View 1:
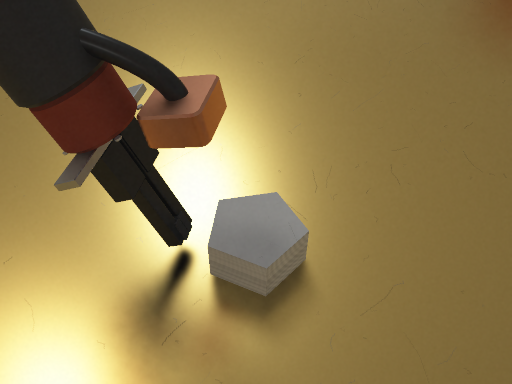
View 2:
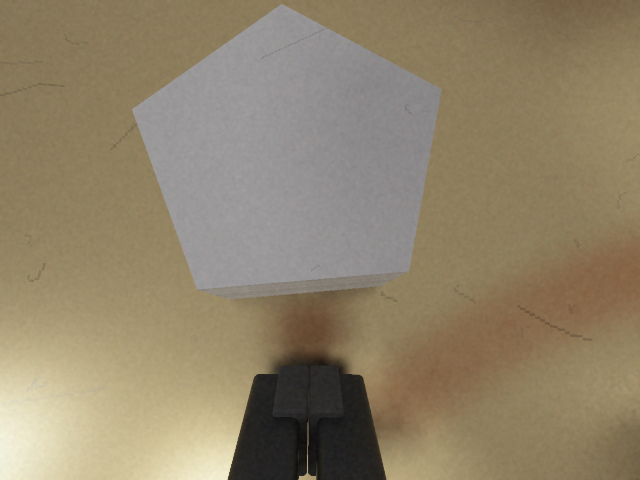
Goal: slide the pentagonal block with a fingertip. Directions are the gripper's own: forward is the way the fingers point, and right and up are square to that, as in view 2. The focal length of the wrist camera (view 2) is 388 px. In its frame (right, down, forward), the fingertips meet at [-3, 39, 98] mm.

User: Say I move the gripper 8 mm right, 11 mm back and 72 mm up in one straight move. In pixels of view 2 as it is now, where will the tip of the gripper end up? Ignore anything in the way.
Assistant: [353, 88]

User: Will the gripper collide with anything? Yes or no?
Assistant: Yes

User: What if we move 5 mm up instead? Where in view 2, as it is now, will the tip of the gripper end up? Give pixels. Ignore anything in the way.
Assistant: [308, 376]

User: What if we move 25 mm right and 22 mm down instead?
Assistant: [400, 467]

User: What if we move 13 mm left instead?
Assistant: [255, 393]
